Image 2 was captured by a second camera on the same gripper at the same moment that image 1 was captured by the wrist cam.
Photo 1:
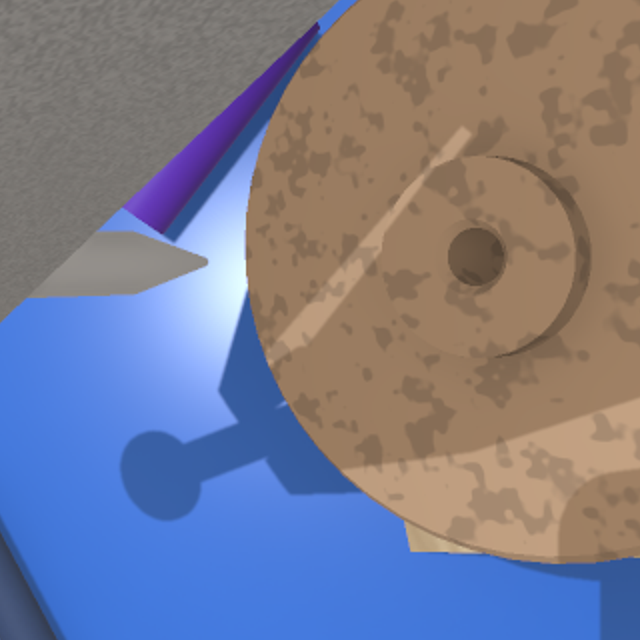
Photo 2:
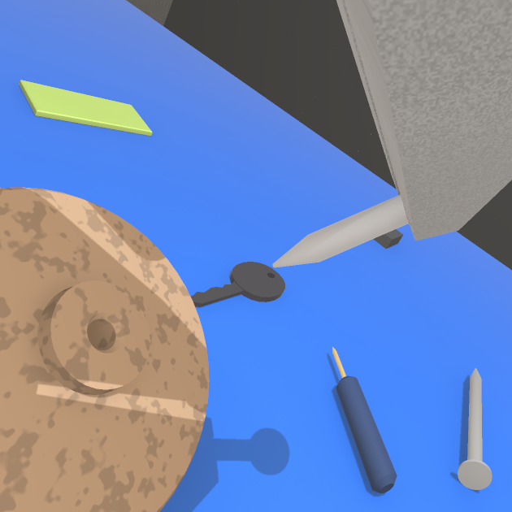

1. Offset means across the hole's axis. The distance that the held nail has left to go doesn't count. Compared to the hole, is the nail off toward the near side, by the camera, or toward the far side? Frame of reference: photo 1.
Toward the far side, 1.1 mm.

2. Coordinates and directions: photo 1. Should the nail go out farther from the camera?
No
